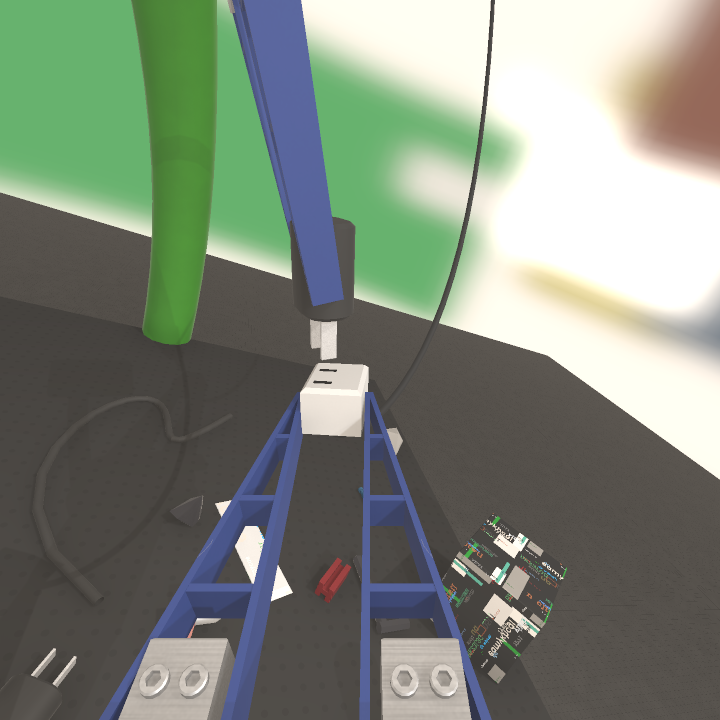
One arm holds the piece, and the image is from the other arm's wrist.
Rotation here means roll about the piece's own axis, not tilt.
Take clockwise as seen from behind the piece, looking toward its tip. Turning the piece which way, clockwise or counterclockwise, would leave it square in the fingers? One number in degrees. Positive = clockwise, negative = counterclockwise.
10
